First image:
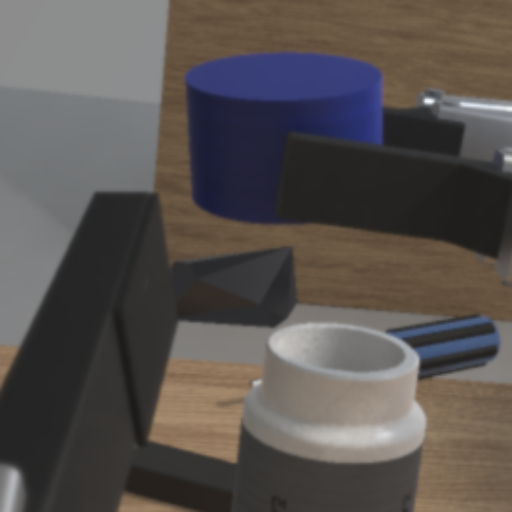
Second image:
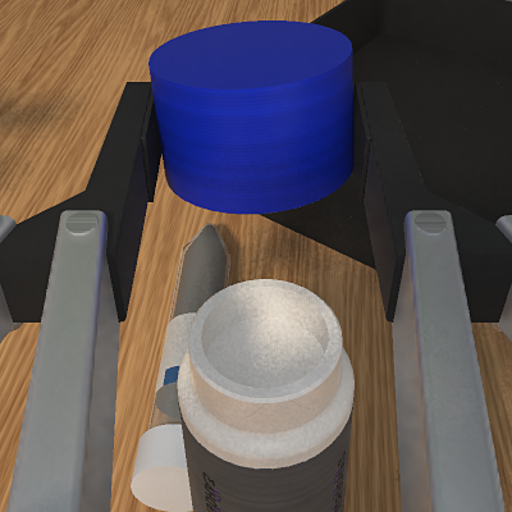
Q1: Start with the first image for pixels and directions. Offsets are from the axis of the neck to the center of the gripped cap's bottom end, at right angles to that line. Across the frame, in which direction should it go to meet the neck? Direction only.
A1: right
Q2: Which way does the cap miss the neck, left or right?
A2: left
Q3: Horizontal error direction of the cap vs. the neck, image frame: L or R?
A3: L
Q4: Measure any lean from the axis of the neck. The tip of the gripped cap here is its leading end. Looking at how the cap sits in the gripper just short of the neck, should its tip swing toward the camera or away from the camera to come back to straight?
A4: Its tip should swing 5° toward the camera.
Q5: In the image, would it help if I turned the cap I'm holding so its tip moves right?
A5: No
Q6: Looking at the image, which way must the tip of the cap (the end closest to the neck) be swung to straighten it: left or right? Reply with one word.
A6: left
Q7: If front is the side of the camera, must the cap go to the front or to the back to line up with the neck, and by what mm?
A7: To the back, 3.4 mm.
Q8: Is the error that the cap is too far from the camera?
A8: No
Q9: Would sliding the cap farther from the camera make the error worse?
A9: No
